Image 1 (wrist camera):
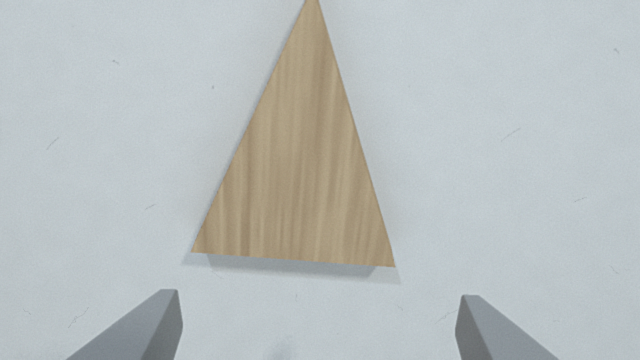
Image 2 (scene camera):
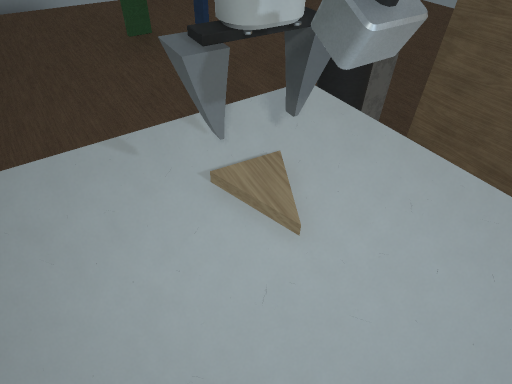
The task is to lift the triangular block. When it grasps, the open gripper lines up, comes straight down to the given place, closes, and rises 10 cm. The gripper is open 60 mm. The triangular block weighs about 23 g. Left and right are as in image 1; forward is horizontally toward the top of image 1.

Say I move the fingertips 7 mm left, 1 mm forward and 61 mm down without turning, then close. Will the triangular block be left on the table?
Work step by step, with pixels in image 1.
Open fingertips: [208, 173] and [391, 177]
Their height above the table: 6 mm
Way in: clear.
The fingers overlap it by 6 mm from their tips.
Width at the pads: 51 mm
Once gripped, the pads press on it about 20° from head-on.
Weight: about 23 g
Center of mass: [299, 176], 1 mm horizontally from the middle of where it's gripped
The pads can hold that.
Answer: No

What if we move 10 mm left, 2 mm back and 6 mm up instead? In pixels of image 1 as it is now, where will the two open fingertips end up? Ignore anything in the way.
[123, 335] and [414, 341]

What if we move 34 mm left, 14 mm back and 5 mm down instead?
[52, 335] and [302, 340]
